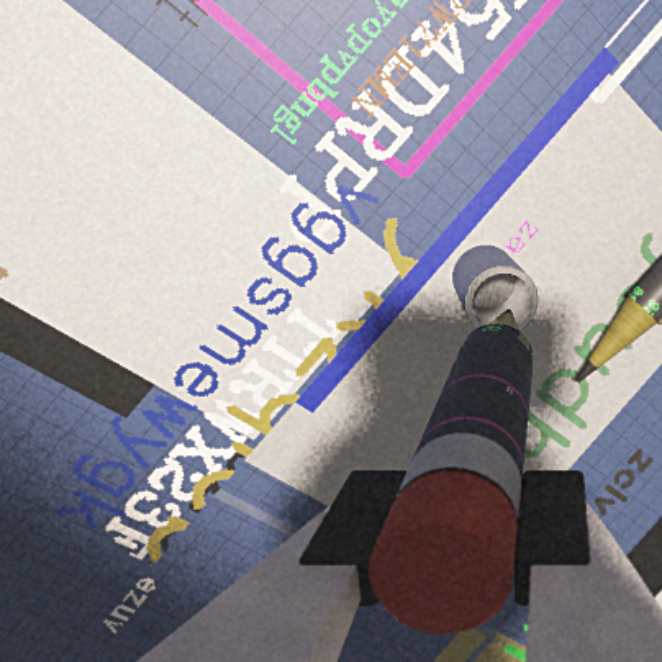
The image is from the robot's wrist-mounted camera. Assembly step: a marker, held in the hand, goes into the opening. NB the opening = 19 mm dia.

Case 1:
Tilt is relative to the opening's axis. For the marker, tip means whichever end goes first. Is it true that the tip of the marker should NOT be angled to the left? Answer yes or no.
no
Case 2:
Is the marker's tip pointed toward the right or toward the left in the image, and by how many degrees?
Toward the right, 16°
